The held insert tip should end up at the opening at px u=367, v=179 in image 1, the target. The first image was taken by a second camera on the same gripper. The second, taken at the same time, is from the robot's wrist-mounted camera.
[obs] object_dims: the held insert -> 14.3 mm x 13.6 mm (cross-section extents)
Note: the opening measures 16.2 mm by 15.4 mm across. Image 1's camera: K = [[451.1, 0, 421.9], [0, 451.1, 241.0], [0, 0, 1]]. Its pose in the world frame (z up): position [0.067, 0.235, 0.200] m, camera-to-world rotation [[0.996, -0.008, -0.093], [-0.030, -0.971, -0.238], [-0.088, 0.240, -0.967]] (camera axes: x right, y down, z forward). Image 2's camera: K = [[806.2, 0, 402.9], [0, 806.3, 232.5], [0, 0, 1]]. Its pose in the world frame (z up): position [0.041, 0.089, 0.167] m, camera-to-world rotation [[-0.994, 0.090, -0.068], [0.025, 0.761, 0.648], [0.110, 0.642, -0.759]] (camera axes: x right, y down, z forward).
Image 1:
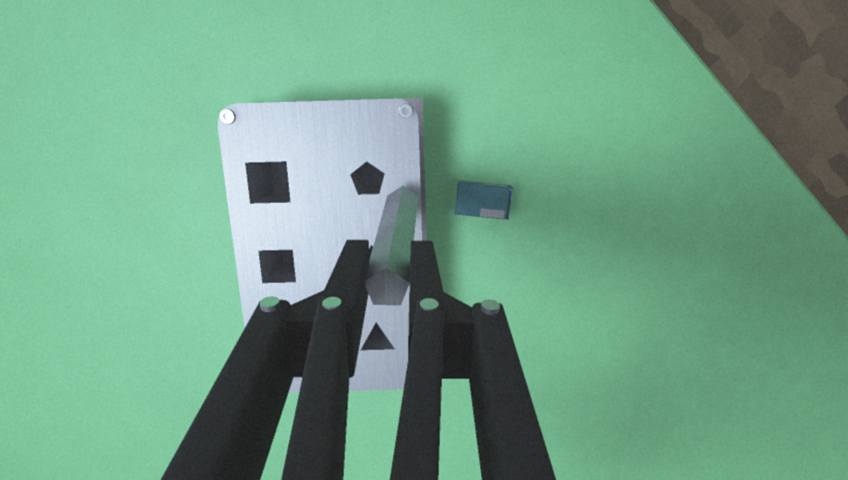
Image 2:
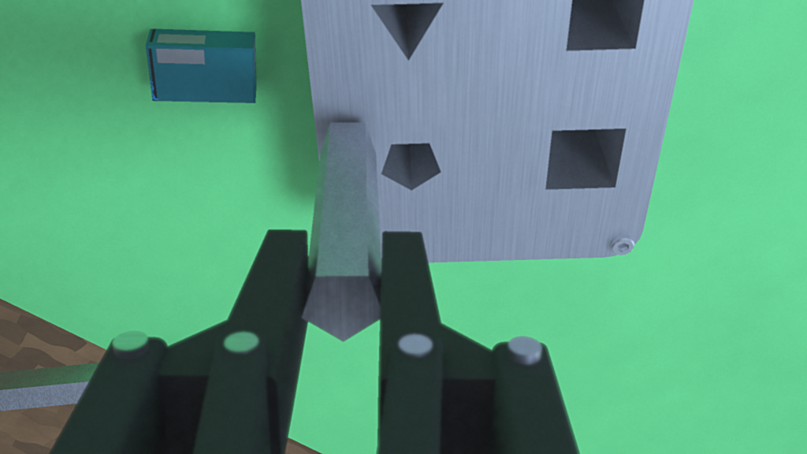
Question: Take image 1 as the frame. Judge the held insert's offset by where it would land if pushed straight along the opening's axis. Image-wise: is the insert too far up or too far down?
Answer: Too far down
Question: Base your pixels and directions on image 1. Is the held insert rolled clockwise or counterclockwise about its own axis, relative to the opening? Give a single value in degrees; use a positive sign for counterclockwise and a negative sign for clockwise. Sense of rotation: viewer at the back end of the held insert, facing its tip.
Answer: -3
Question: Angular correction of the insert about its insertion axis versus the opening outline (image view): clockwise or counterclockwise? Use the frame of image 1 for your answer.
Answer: counterclockwise
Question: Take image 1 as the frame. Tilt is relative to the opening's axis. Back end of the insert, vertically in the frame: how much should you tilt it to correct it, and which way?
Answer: 13°, up
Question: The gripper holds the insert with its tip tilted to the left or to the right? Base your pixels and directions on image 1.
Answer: The tip is tilted to the right.
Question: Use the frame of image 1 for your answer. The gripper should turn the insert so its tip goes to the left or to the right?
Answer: So the tip goes to the left.
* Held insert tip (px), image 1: (402, 200)
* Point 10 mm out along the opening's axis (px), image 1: (365, 182)
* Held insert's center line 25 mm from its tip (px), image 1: (398, 222)
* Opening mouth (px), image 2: (410, 165)
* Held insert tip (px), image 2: (348, 145)
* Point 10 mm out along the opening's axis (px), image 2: (411, 187)
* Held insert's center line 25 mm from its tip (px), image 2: (346, 185)
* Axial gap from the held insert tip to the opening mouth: 4 mm
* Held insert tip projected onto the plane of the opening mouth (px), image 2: (348, 136)
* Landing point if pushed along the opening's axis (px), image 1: (403, 199)
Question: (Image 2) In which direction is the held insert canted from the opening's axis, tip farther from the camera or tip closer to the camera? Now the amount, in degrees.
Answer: 13 degrees farther
